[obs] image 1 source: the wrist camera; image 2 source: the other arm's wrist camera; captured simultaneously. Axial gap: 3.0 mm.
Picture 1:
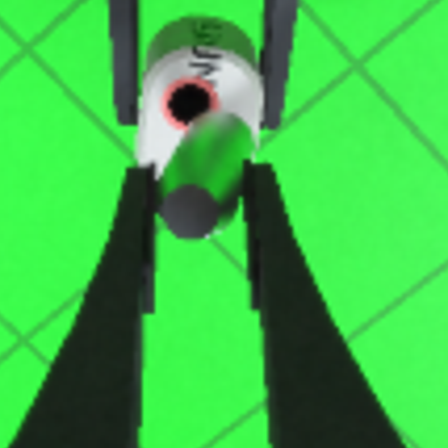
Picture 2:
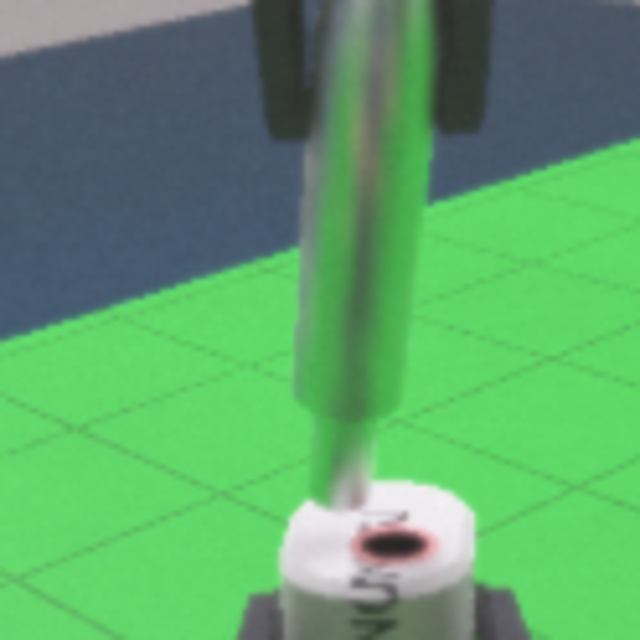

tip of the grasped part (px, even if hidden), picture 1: (225, 131)
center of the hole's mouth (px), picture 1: (190, 104)
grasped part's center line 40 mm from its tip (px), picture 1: (197, 197)
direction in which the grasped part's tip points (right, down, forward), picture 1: [0.14, -0.23, 0.96]
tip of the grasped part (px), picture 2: (338, 502)
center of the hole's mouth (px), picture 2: (394, 544)
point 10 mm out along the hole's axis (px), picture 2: (392, 435)
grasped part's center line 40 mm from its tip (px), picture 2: (377, 42)
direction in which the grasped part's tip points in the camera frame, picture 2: [-0.06, 0.77, 0.64]
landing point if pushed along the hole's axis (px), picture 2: (339, 534)
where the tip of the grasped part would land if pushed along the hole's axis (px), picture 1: (224, 123)
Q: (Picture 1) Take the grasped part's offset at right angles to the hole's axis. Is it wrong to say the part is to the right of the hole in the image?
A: No
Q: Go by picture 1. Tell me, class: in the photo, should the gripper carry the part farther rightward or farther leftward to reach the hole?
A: It should carry it farther leftward.
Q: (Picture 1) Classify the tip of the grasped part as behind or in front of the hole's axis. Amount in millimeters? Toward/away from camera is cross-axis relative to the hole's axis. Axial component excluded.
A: behind, 2.8 mm
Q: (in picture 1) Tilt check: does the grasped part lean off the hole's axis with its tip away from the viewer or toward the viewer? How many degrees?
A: away, 10.9 degrees
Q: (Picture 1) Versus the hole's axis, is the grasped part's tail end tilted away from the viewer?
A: no
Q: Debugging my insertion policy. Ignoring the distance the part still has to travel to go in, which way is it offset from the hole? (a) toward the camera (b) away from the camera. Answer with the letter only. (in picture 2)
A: b
